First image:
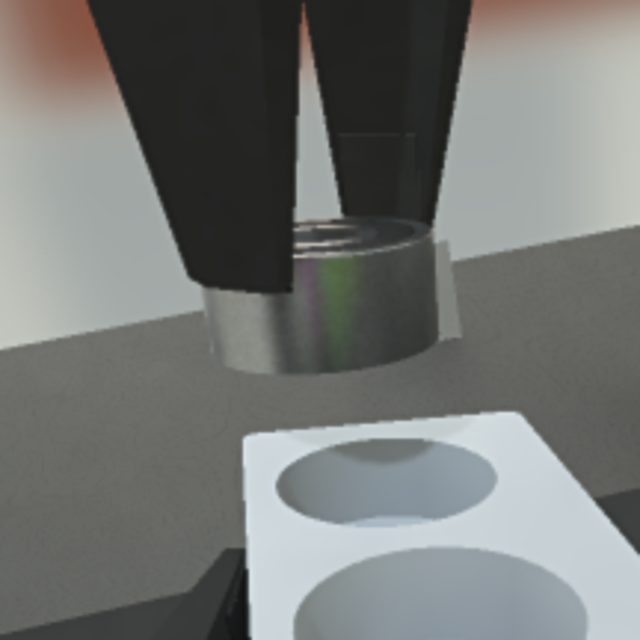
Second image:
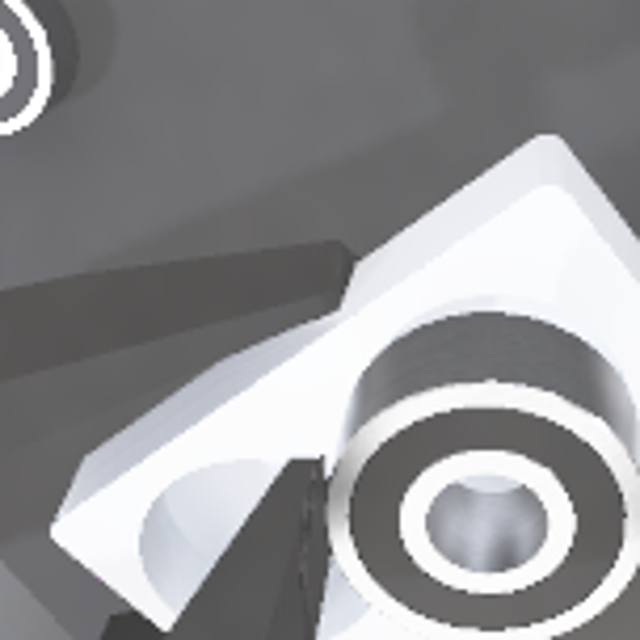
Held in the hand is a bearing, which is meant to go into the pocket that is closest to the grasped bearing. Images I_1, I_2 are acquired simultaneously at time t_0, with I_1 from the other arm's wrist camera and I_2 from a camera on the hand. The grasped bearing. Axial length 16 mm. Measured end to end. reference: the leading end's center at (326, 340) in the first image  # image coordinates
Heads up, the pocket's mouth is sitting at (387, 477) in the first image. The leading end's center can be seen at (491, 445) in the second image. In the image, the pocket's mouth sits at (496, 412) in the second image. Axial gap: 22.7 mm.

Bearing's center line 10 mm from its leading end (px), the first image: (319, 277)
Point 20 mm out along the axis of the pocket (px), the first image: (381, 362)
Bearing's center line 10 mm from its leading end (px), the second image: (489, 492)
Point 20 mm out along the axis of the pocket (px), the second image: (494, 497)
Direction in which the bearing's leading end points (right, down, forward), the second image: [0.01, -0.55, 0.84]
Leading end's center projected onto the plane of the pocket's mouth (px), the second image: (494, 351)
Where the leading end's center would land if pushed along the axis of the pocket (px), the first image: (336, 469)
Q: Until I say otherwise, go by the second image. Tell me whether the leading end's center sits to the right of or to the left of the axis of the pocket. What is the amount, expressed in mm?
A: 0.6 mm left
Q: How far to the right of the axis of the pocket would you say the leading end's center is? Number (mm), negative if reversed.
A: -0.6
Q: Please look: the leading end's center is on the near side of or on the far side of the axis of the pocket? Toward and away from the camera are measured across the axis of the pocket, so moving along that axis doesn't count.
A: Near side
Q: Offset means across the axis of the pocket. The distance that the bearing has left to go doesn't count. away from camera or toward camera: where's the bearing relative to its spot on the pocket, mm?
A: toward camera, 9.8 mm
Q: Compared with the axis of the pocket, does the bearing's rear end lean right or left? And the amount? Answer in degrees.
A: 0.7° left
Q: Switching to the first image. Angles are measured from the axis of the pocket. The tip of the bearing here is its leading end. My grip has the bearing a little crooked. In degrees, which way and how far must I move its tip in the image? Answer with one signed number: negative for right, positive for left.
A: 1.8°
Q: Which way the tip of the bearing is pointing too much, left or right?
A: It points too much to the right.
